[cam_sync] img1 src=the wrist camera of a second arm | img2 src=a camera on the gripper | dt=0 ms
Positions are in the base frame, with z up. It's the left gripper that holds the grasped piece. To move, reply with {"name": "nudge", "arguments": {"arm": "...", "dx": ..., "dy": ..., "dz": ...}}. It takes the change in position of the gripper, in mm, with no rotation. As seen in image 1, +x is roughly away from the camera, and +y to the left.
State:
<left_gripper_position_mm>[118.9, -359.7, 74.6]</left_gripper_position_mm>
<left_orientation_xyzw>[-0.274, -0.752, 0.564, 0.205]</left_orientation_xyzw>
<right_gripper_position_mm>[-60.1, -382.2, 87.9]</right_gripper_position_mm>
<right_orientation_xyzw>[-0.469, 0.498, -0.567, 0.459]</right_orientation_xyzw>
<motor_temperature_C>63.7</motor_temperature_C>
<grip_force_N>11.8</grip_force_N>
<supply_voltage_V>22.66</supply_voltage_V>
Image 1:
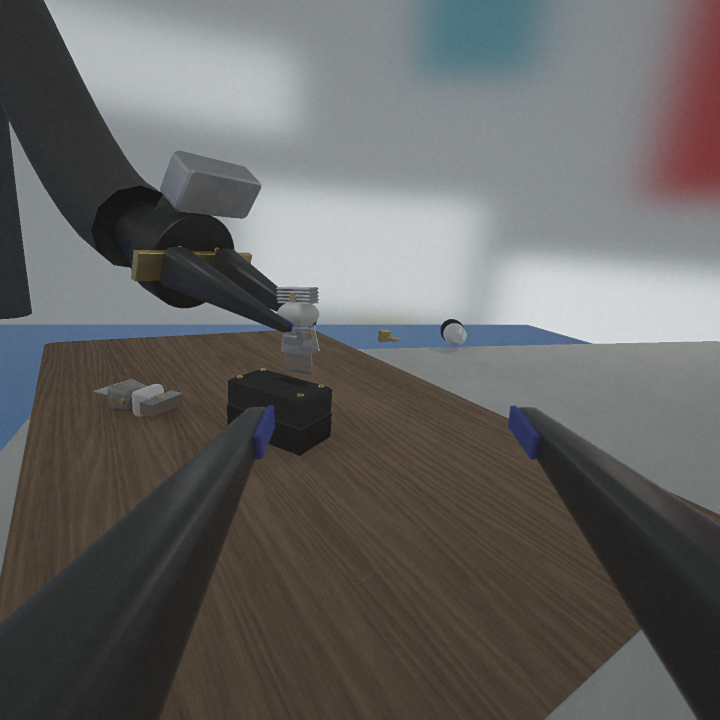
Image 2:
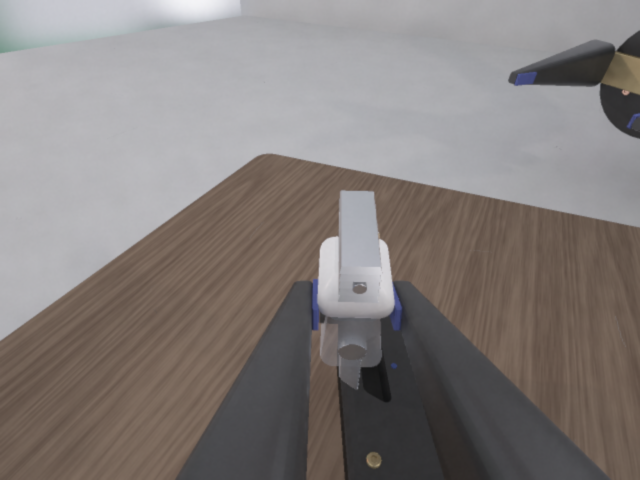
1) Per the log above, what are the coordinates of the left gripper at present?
[118.9, -359.7, 74.6]
